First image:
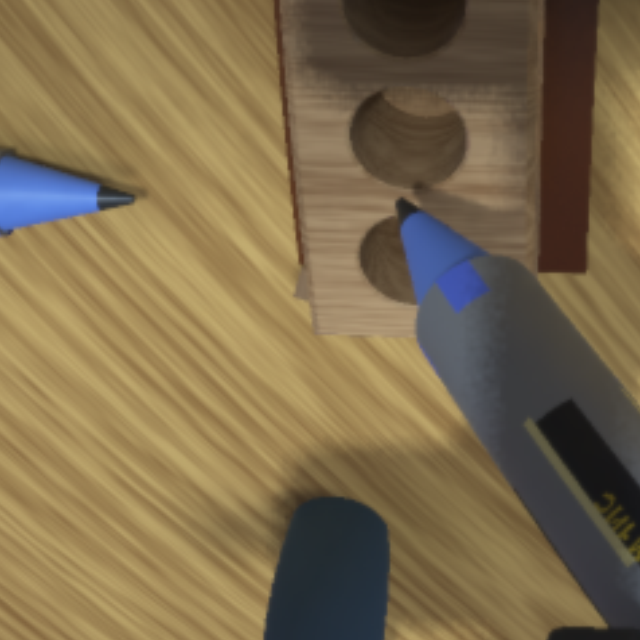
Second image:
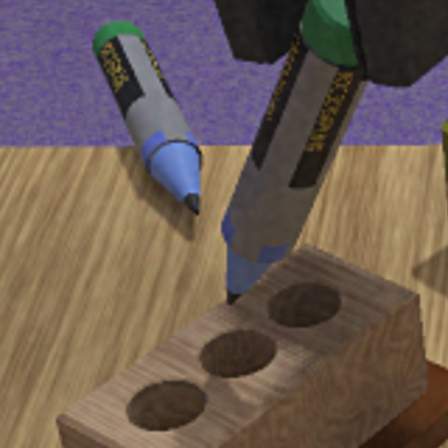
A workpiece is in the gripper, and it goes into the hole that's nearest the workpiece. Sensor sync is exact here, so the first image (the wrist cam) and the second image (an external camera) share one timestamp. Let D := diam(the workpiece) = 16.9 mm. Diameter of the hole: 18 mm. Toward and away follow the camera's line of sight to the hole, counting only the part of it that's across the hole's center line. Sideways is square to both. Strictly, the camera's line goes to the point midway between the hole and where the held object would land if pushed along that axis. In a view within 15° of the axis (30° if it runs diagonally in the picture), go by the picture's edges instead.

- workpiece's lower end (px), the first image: [400, 202]
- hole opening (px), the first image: [407, 140]
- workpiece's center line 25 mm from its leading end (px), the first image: [469, 301]
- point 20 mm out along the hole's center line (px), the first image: [389, 218]
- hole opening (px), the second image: [237, 352]
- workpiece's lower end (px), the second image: [229, 302]
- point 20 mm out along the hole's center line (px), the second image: [225, 284]
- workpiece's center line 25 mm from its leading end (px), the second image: [256, 239]
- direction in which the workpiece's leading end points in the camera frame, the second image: [-0.41, 0.57, 0.71]
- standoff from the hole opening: 15.6 mm
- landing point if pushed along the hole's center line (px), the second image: [238, 354]
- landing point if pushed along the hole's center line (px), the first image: [413, 143]
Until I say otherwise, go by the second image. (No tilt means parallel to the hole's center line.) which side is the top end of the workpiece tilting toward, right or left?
right
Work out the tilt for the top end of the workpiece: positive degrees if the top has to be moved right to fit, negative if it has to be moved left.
-18°
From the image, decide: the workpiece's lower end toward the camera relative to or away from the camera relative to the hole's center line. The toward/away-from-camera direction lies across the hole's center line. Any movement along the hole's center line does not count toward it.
toward
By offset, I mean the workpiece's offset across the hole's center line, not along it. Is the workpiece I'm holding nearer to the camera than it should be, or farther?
It's nearer than it should be.
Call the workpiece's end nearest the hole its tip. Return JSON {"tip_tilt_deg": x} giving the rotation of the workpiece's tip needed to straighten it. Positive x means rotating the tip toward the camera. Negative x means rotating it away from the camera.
{"tip_tilt_deg": 21}
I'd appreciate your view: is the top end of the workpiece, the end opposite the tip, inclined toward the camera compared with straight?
Yes
